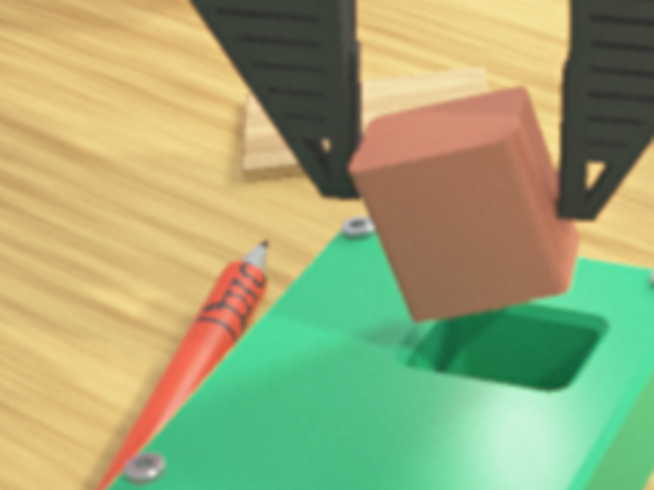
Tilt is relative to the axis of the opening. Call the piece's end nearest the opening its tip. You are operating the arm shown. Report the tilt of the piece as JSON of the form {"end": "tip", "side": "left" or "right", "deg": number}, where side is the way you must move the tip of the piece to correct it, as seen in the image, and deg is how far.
{"end": "tip", "side": "left", "deg": 13}

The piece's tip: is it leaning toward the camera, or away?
toward

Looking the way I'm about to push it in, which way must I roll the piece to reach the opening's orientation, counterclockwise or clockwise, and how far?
Clockwise, 15°.

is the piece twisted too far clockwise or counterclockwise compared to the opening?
counterclockwise

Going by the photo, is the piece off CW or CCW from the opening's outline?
It's off 15° CCW.

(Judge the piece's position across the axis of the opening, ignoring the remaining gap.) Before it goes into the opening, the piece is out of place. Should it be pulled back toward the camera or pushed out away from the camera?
Pulled back

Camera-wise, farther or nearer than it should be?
Farther

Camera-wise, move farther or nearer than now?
Nearer
